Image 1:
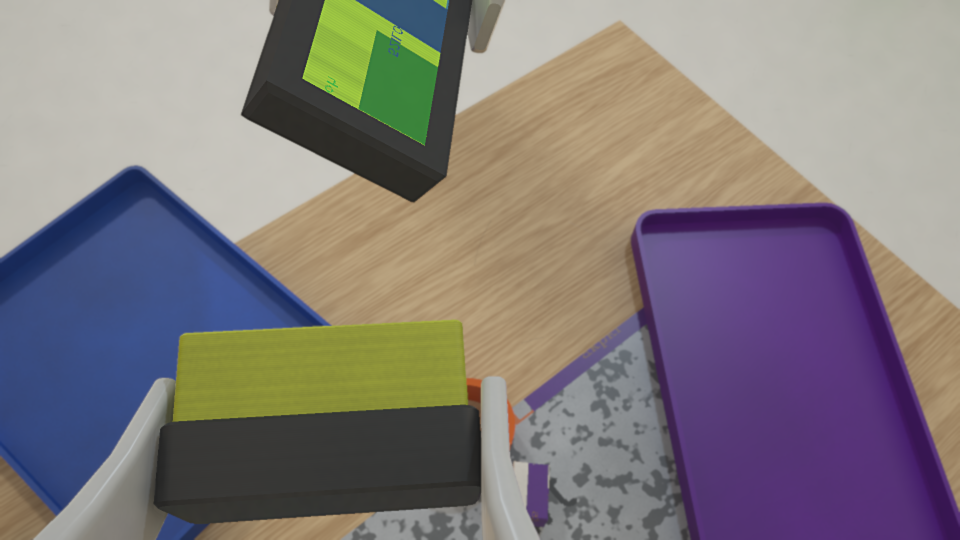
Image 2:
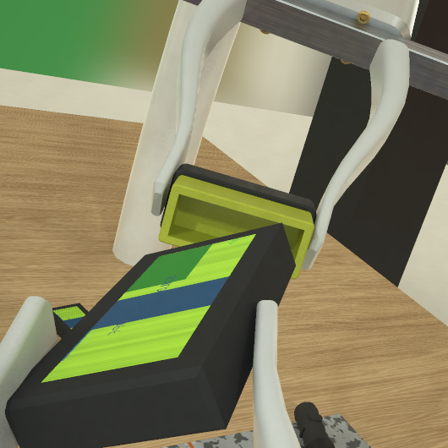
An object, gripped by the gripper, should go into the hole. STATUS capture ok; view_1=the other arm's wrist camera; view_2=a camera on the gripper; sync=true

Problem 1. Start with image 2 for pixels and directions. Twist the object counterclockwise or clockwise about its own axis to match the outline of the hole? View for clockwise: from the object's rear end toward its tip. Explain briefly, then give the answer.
Across its tip, its midline runs from [214, 241] to [225, 274]
Matched to the hole, that would run from [224, 242] to [215, 273]
So it's rolled about 34° counterclockwise
So: clockwise

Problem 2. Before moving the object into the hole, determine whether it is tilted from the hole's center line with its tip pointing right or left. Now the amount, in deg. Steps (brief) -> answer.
Tip at [220, 258]
50 mm back along its center line: [136, 376]
If it were straight, that would be at [198, 357]
The difference has a component of 58.0 px left
At about 6.36 px/mm, that's 58.0 / 6.36 = 9.1 mm
Its rear end leans asin(9.1 / 50) = 10° that way, so its tip points right
So: right, 10°

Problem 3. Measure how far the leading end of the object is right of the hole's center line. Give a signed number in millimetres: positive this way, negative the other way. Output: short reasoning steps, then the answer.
Tip at [220, 258], hole at [236, 233]
Gap along the axis ≈ 32.8 mm
Pushed straight in, it lands at [228, 221]
Its miss has a component of 9.9 px left
Scale that way ≈ 3.66 px/mm
Offset = 9.9 / 3.66 = 2.7 mm
So: -2.7

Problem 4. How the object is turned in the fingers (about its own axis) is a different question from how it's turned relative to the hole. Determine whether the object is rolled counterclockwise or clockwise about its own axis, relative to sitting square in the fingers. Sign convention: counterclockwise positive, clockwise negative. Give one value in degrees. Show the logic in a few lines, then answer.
Across its tip, its midline runs from [214, 241] to [225, 274]
Square in the fingers, that would run from [219, 241] to [220, 274]
So it's rolled about 18° counterclockwise
So: 18

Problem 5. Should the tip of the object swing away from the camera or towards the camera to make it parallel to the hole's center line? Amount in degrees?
away, 7°

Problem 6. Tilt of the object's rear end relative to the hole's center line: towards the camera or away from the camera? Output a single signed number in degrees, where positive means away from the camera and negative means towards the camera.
7

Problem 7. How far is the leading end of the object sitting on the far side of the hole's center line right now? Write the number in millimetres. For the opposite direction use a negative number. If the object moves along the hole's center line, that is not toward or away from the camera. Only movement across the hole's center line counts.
-2.9

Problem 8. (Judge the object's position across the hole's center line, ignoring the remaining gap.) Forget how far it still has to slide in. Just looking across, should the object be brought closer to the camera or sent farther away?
farther away
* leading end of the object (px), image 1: [345, 151]
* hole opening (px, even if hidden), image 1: [329, 344]
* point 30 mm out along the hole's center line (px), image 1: [329, 174]
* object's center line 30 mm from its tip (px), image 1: [374, 28]
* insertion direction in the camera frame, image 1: [0.07, 0.91, -0.40]
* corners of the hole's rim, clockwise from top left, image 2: [179, 193], [304, 230], [291, 270], [167, 235]
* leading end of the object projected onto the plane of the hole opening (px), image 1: [346, 337]
